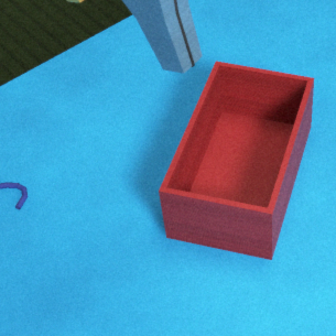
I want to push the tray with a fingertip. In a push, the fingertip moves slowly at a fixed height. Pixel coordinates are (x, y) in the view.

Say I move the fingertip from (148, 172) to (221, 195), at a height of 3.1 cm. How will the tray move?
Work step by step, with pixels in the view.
In the view, it goes mostly right.
The center of mass is at (242, 160). Projected to the push's height, it's at (242, 151).
The push's line passes below the center of mass.
Pushing right, below the center of mass, turns it counterclockwise.
Answer: It slides, and turns counterclockwise by about 25° (seen from above).
